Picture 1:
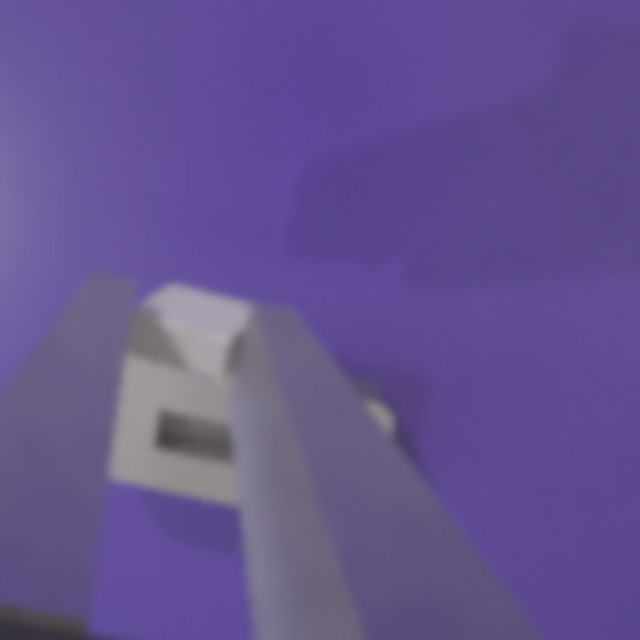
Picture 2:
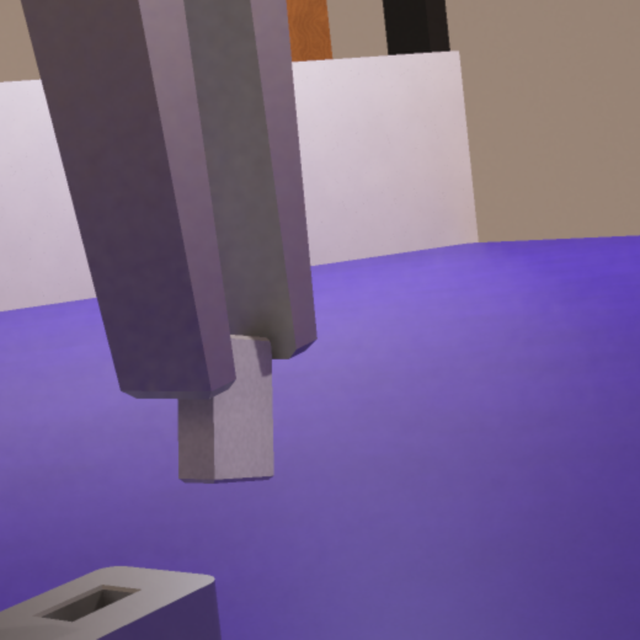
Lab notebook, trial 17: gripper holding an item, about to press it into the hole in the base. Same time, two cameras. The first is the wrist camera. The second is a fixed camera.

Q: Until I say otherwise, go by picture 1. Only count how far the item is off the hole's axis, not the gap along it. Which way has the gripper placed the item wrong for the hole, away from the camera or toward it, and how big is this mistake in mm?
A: Toward the camera, 27.8 mm.

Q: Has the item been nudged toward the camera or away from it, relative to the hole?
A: Toward it

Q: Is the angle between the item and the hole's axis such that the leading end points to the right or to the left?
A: Right
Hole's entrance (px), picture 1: (200, 440)
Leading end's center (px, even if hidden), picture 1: (214, 314)
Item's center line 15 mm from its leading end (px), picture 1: (186, 337)
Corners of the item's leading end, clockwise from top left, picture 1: (175, 287), (260, 310), (253, 341), (169, 318)
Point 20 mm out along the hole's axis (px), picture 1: (190, 483)
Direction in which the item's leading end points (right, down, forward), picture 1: [0.19, -0.15, 0.97]
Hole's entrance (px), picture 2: (87, 602)
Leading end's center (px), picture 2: (227, 481)
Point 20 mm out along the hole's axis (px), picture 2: (72, 475)
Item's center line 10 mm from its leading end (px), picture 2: (226, 410)
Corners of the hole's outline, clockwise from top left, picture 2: (36, 615), (102, 585), (137, 590), (72, 620)
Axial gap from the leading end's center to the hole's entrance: 19.9 mm
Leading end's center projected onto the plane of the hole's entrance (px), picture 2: (242, 618)
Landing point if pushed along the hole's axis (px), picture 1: (223, 286)
